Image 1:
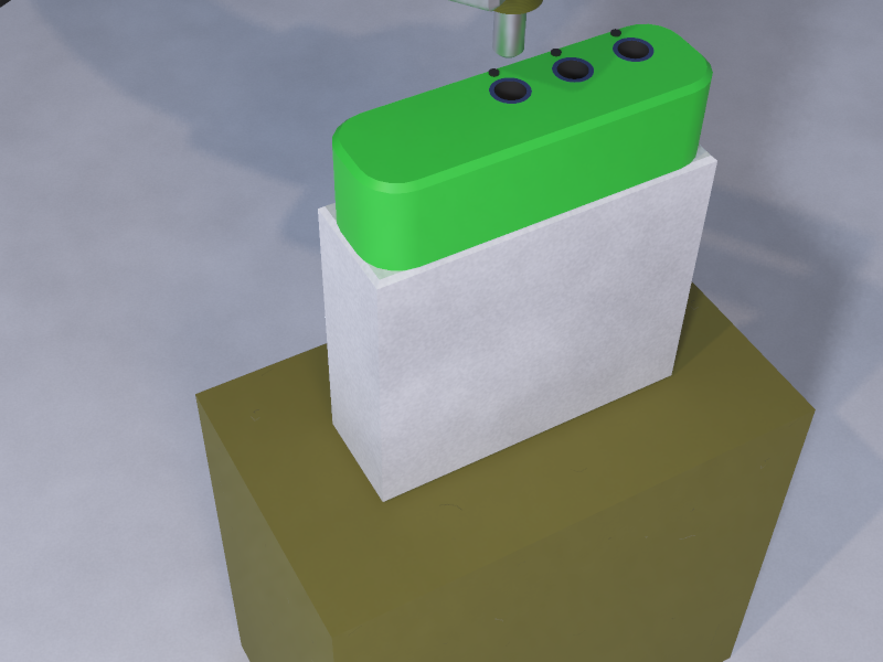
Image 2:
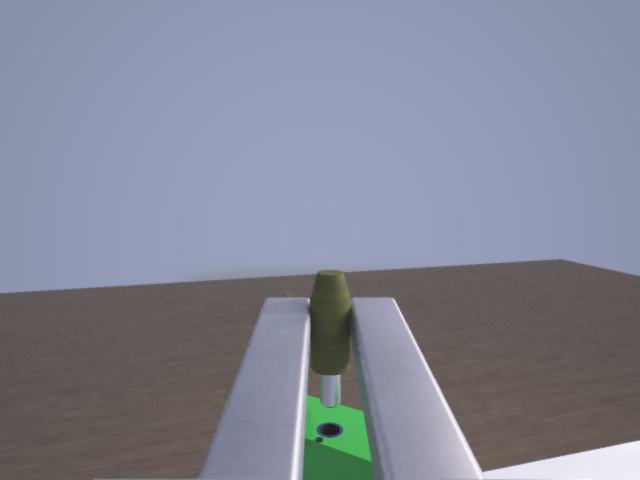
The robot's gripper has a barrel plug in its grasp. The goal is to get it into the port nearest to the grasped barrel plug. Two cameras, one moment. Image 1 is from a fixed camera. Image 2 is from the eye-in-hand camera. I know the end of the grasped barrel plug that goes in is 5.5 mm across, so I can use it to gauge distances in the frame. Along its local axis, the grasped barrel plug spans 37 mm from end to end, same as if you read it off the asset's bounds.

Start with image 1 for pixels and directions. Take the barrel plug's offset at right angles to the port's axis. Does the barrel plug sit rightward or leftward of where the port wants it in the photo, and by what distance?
Leftward, 0.9 mm
